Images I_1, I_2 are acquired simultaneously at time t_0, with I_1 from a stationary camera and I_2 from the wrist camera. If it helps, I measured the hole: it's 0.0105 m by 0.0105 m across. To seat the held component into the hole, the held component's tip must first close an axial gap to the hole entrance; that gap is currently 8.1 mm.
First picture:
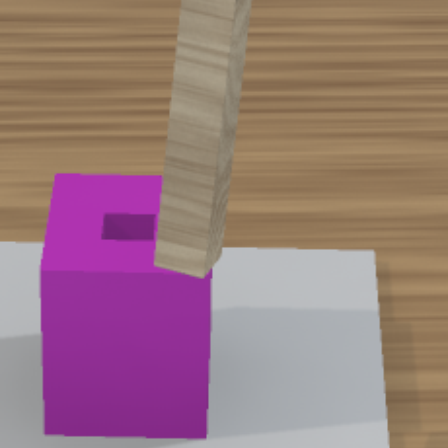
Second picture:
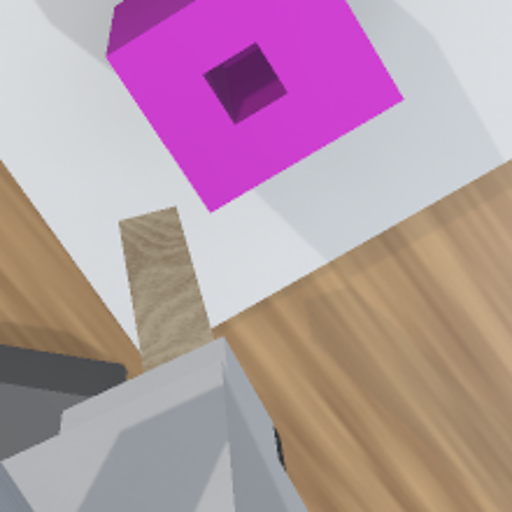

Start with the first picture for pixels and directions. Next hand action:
Swing the held component's tail end 5 deg left and 4 deg toward the camera, pivoting on its tip. Twist it 19 deg counterclockwise, as seen from its tail end. Move the held component 12 mm left and 27 mm away from the camera. Then push it straight in.
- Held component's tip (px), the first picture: (187, 262)
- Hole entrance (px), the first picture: (128, 226)
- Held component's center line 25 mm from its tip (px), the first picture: (200, 144)
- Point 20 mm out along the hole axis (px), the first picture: (128, 140)
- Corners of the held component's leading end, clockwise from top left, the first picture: (173, 247), (218, 258), (201, 278), (156, 266)
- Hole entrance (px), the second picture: (245, 84)
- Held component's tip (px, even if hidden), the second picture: (153, 238)
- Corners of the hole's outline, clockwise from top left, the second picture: (202, 74), (256, 41), (288, 93), (235, 125)
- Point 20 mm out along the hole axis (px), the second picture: (253, 119)
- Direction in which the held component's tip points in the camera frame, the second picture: [-0.10, -0.38, 0.92]
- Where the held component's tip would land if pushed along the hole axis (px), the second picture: (154, 220)
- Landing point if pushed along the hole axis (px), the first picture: (187, 298)
